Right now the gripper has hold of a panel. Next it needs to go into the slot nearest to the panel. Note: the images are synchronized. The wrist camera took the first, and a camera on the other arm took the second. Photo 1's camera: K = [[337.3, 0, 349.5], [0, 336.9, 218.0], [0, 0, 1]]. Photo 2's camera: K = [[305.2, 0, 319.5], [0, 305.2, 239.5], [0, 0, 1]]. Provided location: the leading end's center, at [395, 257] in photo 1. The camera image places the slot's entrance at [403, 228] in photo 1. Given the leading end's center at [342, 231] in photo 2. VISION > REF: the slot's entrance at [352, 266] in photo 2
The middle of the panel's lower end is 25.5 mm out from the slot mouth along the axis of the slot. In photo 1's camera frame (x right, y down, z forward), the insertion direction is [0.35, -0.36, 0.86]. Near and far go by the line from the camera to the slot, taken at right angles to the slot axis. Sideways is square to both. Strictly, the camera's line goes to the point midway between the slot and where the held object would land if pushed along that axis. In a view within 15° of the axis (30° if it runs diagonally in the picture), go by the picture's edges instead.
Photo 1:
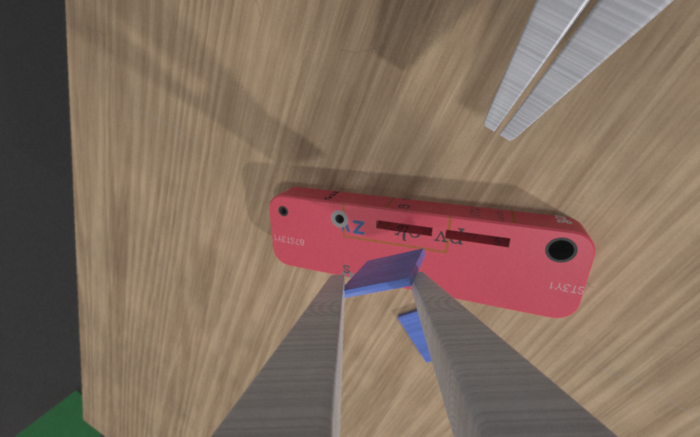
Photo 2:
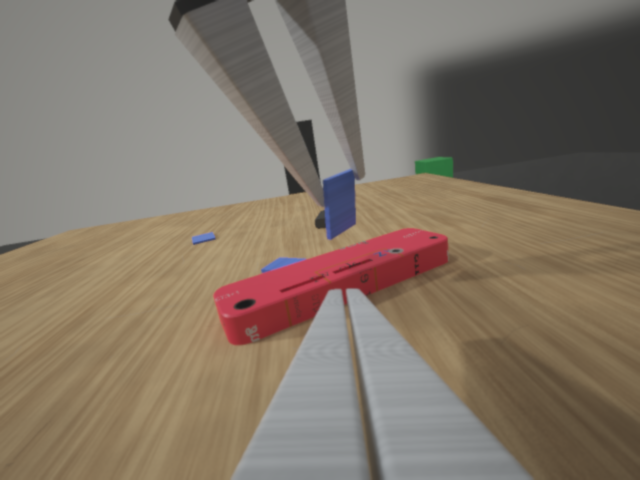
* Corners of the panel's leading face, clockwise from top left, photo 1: [367, 260], [423, 248], [425, 254], [369, 266]
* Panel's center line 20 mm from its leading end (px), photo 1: [386, 270]
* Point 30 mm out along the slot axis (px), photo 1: [390, 250]
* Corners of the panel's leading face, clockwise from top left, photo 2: [326, 239], [352, 223], [356, 224], [330, 240]
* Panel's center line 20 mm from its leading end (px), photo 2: [340, 204]
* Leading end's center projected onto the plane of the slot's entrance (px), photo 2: [346, 264]
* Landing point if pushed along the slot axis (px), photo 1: [406, 237]
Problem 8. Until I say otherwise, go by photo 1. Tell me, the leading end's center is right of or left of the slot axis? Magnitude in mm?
Right, 3.9 mm
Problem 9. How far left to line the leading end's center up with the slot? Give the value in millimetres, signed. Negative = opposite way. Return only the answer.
+3.9
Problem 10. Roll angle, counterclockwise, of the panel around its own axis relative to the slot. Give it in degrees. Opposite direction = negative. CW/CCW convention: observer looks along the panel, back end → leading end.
+22
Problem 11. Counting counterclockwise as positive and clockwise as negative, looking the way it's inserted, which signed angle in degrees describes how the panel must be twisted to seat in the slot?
-22°
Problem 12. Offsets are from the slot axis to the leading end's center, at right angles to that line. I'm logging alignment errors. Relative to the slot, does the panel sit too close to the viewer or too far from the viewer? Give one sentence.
It sits too far from the viewer.
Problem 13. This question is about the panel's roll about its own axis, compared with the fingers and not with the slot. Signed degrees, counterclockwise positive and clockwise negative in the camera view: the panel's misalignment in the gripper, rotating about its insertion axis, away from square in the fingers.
16°
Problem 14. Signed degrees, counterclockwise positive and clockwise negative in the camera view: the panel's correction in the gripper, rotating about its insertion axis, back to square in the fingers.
-16°
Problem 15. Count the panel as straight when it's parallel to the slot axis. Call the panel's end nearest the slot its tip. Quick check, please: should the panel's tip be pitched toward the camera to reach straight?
Yes
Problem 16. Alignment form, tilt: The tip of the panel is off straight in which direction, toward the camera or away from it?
The tip is off straight by 9° away from the camera.
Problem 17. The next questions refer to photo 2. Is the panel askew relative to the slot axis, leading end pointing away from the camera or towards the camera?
Away
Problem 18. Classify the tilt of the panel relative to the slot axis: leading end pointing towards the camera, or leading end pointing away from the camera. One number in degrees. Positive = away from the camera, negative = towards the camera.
+9
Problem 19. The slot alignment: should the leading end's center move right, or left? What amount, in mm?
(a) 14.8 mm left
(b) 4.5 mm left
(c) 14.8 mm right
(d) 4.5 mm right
d
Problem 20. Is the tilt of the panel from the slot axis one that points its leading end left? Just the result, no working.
Yes
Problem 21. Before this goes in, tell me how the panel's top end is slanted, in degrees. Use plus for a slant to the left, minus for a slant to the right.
-4°
